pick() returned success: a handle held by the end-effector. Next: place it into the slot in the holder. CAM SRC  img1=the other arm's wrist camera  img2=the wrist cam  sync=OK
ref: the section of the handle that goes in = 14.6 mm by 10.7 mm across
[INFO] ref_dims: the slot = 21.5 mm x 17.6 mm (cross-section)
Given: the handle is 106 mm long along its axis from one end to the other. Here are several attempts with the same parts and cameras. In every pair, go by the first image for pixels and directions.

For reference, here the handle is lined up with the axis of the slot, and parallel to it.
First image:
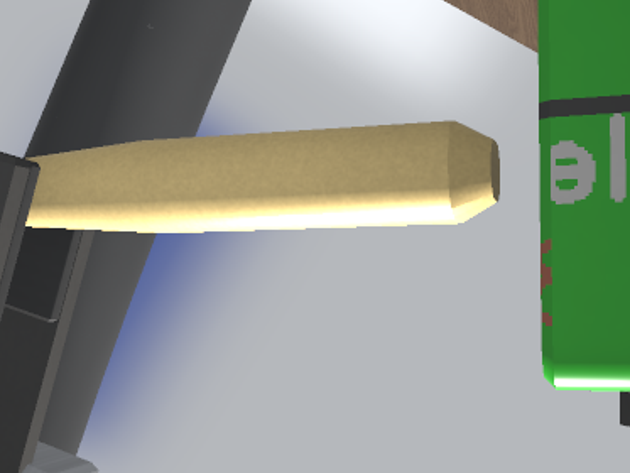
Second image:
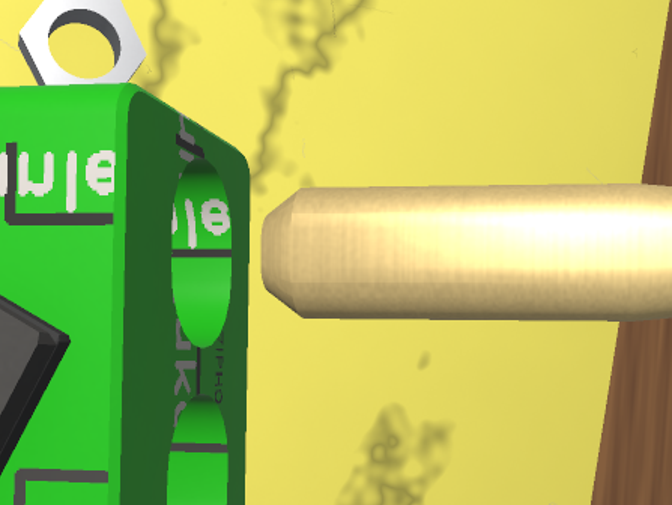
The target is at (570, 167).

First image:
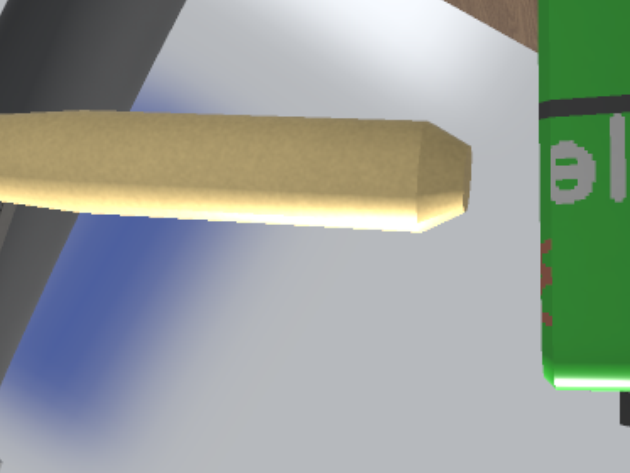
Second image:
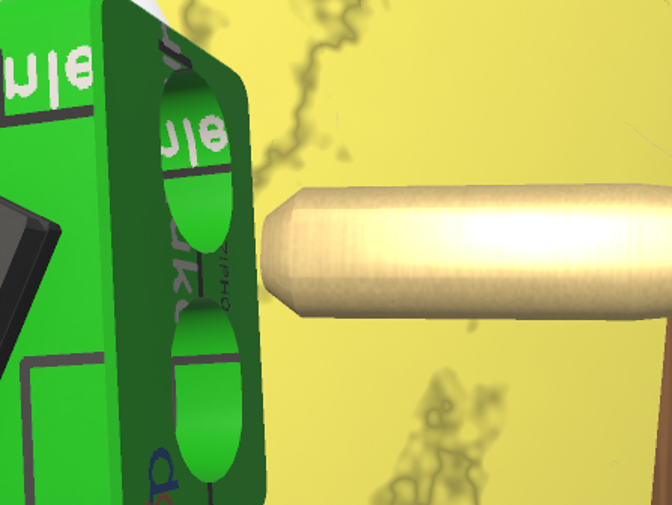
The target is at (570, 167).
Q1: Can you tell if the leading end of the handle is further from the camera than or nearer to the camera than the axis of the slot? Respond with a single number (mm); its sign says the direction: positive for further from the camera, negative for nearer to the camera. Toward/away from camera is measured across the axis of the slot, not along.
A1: -11.9
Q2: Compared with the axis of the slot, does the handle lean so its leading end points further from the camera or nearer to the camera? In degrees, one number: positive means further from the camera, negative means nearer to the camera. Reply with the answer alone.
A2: 3
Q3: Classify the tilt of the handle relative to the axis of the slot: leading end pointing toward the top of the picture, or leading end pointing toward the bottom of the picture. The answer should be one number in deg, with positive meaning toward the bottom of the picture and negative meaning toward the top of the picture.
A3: 5

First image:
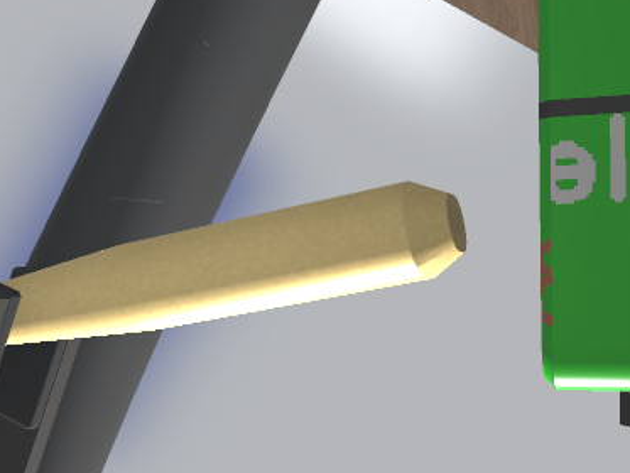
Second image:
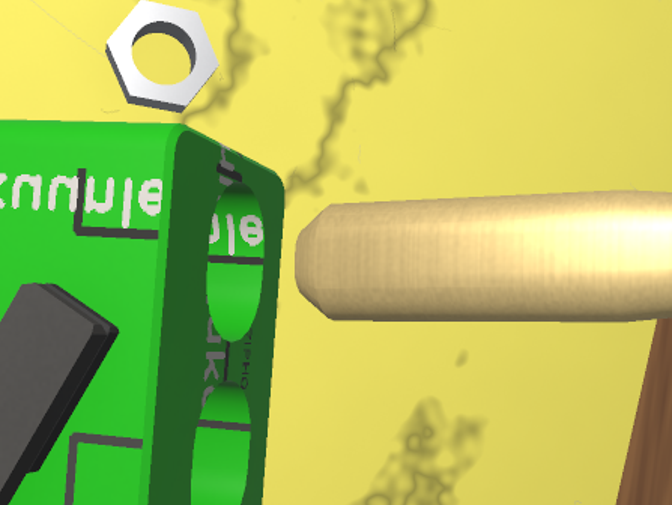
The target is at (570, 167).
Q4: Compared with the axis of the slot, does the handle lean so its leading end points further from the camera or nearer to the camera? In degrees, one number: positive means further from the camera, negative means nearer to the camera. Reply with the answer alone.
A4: -2
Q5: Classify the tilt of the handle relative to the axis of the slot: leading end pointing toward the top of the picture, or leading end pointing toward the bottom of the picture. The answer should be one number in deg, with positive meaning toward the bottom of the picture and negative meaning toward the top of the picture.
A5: -10

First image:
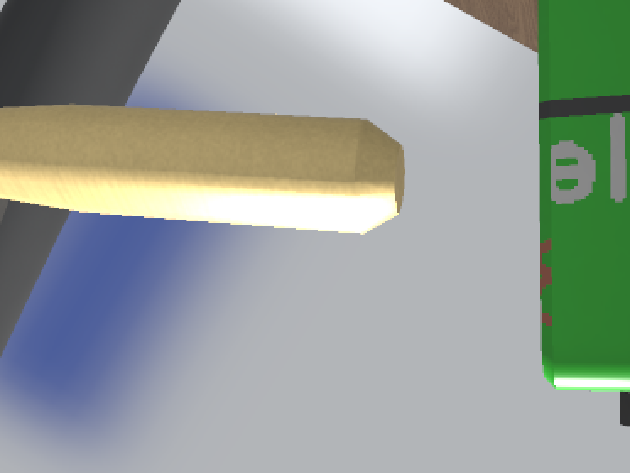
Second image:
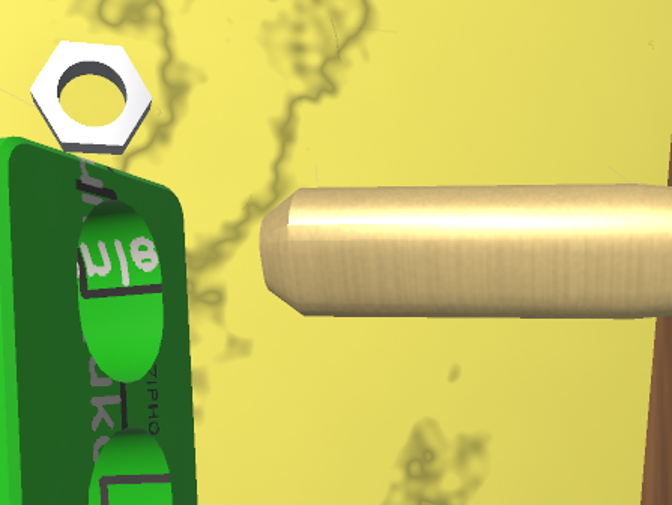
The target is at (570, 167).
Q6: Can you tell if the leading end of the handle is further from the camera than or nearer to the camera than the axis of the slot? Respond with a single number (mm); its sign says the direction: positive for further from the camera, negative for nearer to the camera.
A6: 2.8
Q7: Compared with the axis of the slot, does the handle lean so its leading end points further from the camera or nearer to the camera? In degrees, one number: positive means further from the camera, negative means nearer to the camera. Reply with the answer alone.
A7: 3
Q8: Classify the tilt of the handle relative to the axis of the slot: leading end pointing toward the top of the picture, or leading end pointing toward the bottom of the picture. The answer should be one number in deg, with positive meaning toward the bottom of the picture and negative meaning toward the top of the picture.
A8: 6

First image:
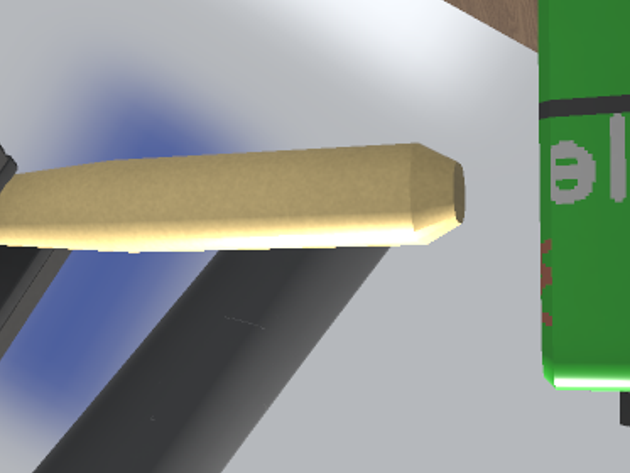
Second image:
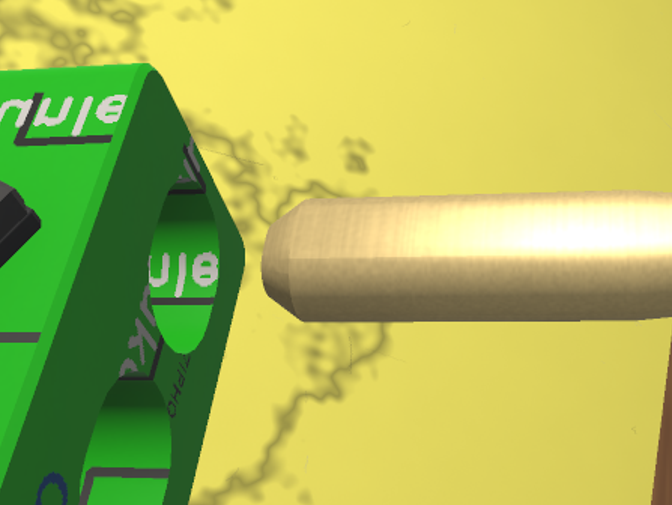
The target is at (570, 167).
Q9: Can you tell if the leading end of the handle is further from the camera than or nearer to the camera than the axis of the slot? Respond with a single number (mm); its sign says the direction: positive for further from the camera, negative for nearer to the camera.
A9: -1.5
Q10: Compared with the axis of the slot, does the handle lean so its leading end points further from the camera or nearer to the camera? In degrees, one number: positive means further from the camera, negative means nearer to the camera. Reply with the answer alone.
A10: 0
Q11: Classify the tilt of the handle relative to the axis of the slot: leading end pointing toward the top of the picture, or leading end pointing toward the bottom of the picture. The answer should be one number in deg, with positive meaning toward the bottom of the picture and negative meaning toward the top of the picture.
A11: 0
